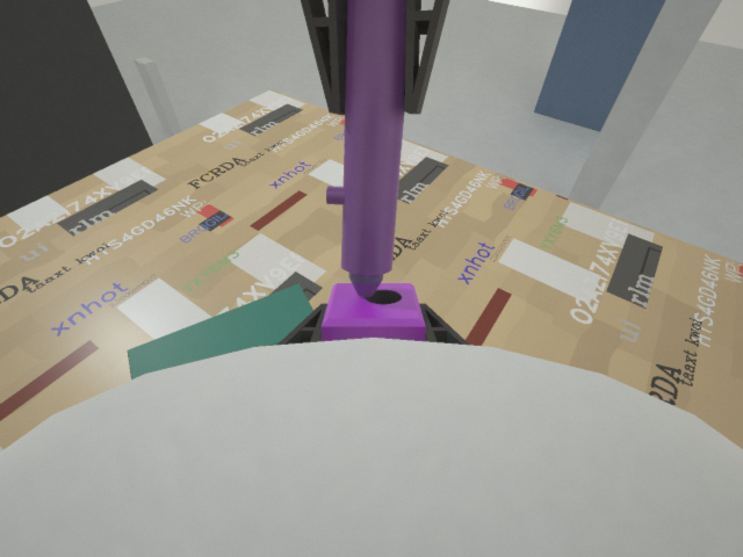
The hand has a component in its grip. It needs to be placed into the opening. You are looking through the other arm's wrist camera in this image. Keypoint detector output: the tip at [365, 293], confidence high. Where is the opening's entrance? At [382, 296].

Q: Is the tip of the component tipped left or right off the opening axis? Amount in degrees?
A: Left, 3 degrees
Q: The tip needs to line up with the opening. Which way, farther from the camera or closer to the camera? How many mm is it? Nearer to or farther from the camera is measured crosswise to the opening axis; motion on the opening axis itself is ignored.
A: Closer, 0.7 mm
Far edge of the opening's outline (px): [382, 289]
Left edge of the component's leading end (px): [357, 293]
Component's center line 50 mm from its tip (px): [375, 92]
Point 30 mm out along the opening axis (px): [383, 183]
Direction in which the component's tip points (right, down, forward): [-0.06, 0.94, 0.34]
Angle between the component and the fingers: 3 degrees
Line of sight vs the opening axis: 67 degrees
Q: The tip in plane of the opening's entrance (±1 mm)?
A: Yes
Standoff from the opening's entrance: 0.5 mm
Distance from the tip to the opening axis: 4.9 mm
